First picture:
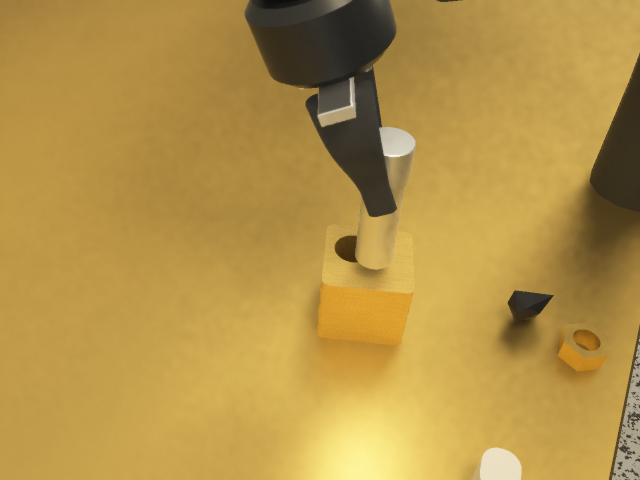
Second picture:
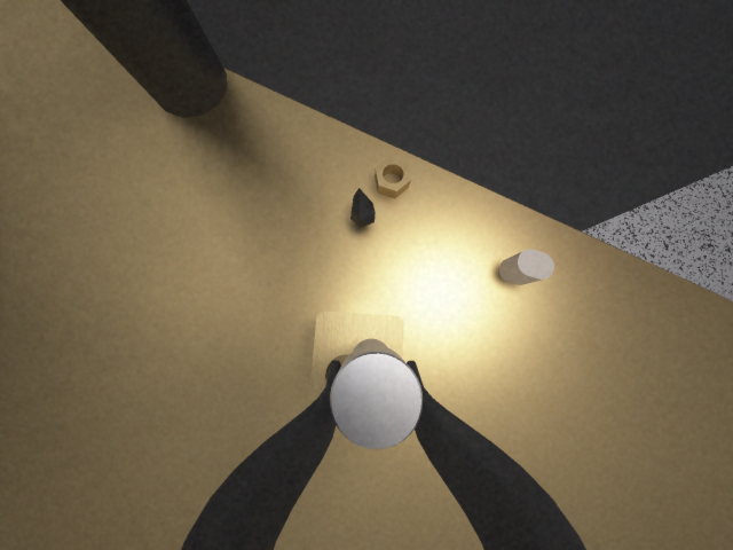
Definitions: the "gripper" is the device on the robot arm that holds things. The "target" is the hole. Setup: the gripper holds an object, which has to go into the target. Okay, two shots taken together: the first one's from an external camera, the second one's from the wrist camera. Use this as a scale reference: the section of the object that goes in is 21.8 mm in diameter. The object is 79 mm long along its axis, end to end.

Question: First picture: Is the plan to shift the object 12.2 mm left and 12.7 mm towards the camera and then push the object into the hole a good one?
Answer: No. That move goes the wrong way. Move the object 12.2 mm left and 12.7 mm away from the camera. Then push it straight in.
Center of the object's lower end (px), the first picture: (374, 255)
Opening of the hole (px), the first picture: (354, 248)
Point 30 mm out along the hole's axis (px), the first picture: (359, 210)
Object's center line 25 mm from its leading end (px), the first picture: (378, 223)
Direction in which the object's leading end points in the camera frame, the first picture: [-0.05, 0.73, 0.68]
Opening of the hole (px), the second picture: (345, 375)
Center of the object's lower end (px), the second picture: (371, 359)
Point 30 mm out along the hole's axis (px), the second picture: (341, 387)
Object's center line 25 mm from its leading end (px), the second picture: (372, 366)
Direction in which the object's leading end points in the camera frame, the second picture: [0.00, 0.15, 0.99]
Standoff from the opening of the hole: 9.0 mm
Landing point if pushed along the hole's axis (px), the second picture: (371, 357)
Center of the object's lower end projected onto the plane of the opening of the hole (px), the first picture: (372, 266)
